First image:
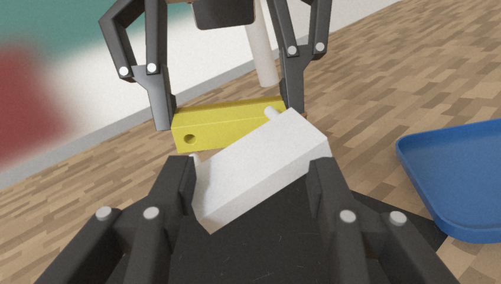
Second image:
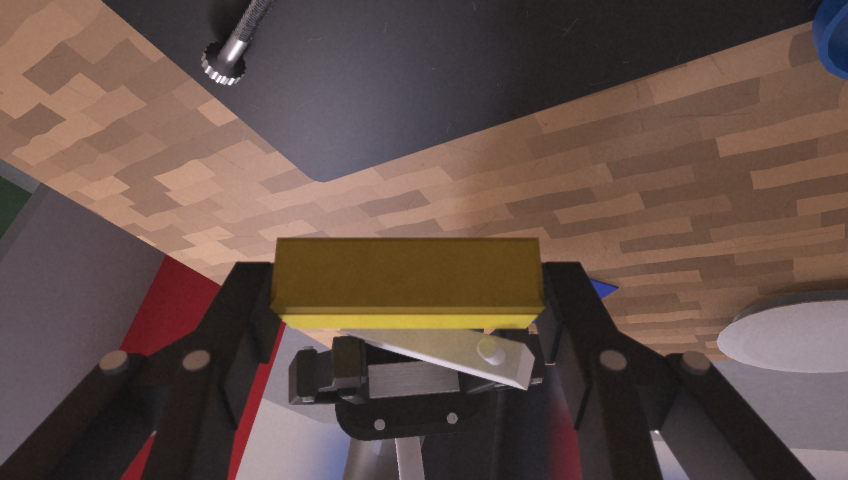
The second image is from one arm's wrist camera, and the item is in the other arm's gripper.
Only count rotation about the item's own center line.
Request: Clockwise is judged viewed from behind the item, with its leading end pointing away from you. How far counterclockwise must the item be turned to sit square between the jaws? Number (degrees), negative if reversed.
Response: -23
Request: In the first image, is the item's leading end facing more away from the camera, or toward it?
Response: away
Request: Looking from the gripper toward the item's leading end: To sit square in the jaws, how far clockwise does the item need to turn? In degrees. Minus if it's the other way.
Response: 23
